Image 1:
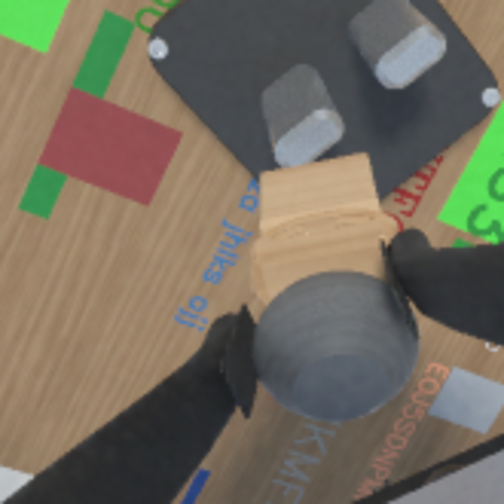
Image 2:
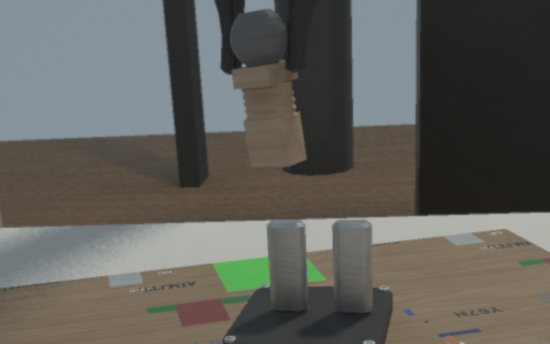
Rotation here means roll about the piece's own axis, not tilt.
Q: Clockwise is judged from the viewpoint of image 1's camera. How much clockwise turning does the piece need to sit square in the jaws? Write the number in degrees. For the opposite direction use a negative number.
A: -13.8
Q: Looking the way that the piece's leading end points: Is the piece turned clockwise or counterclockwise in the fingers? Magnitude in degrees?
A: clockwise, 13.8 degrees
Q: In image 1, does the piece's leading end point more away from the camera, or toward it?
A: away
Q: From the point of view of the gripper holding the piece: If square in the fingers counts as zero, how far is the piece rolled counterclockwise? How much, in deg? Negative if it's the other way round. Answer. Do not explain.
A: -13.8
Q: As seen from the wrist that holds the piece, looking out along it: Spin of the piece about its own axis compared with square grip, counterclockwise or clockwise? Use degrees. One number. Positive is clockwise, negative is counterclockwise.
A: 13.8
